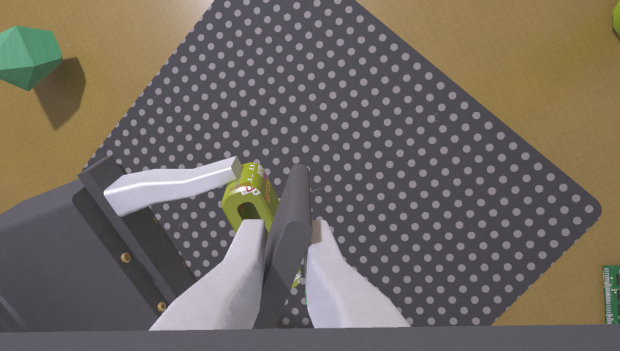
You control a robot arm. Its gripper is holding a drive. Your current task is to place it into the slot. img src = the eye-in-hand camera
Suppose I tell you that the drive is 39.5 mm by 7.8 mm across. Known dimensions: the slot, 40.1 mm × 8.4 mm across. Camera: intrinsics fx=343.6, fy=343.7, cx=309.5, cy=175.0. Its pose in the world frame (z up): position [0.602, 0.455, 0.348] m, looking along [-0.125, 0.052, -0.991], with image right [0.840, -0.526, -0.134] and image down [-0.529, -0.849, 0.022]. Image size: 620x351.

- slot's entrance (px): [261, 237]
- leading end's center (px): [287, 205]
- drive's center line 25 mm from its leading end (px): [284, 233]
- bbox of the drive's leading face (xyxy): [267, 163, 309, 244]
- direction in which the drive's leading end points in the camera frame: [-0.02, -0.32, 0.95]
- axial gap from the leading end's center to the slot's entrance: 9 mm
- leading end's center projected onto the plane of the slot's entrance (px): [287, 196]
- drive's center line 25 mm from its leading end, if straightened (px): [289, 235]
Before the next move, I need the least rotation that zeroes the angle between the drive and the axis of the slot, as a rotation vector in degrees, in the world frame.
[4, 2, 1]
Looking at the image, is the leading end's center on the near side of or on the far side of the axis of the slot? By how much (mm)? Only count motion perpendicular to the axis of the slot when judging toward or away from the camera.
22 mm to the near side
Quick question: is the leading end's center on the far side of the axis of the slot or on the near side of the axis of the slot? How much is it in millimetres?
22 mm to the near side
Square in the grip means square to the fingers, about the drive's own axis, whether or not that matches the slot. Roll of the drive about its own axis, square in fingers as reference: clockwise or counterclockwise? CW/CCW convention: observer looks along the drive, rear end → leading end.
clockwise
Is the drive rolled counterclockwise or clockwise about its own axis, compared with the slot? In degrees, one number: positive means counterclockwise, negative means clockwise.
-41
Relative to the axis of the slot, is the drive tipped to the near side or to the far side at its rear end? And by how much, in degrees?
2° to the near side
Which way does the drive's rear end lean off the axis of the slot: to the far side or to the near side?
near side
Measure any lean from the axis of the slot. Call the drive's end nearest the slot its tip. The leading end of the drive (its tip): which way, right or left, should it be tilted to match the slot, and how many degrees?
Left, 4°
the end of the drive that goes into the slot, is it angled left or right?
right
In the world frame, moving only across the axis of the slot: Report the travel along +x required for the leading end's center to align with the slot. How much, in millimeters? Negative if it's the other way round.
-22
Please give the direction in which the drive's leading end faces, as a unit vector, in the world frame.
[0.04, 0.34, -0.94]
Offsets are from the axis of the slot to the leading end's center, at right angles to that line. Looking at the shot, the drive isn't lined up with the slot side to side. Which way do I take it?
Left
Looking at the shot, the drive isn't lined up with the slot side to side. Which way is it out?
Right
